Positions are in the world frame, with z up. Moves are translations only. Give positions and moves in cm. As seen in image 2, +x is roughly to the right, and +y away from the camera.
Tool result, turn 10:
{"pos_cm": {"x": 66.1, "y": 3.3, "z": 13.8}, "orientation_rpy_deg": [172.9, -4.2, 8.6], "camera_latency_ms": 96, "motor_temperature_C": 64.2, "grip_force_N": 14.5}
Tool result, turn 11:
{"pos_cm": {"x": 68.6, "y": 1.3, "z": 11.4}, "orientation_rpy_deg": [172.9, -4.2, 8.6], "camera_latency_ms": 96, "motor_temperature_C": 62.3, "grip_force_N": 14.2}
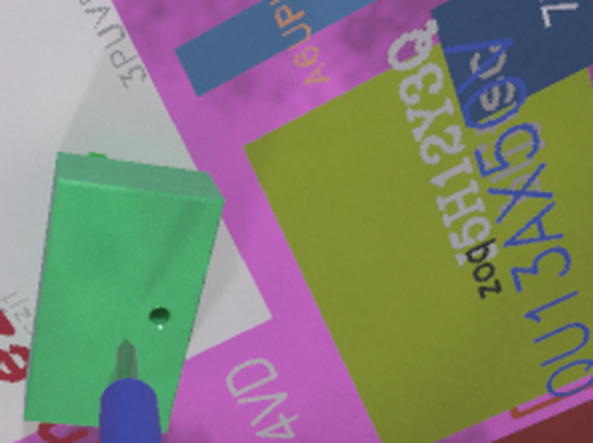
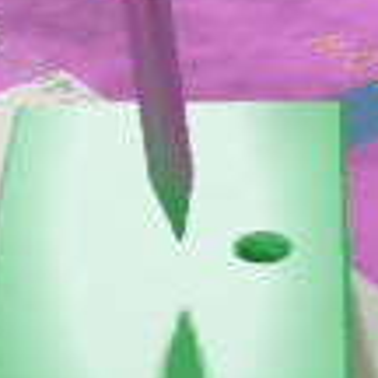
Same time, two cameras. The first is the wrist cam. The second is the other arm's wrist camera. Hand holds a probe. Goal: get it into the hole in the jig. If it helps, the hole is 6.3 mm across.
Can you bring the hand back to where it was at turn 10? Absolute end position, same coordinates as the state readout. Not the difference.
{"x": 66.1, "y": 3.3, "z": 13.8}

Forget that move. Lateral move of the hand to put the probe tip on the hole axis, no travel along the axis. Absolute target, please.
{"x": 69.6, "y": 1.9, "z": 11.4}

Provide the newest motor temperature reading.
62.3 C
